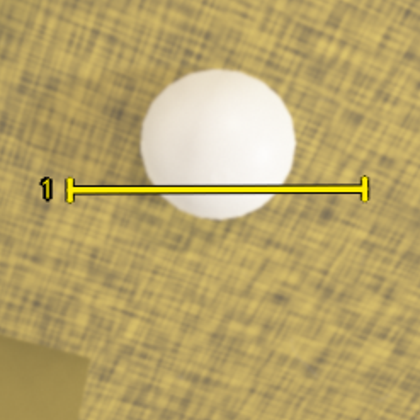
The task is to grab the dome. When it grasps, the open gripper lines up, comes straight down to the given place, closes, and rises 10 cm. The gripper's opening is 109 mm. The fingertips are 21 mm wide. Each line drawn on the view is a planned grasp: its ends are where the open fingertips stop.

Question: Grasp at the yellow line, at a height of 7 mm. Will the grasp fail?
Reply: No.
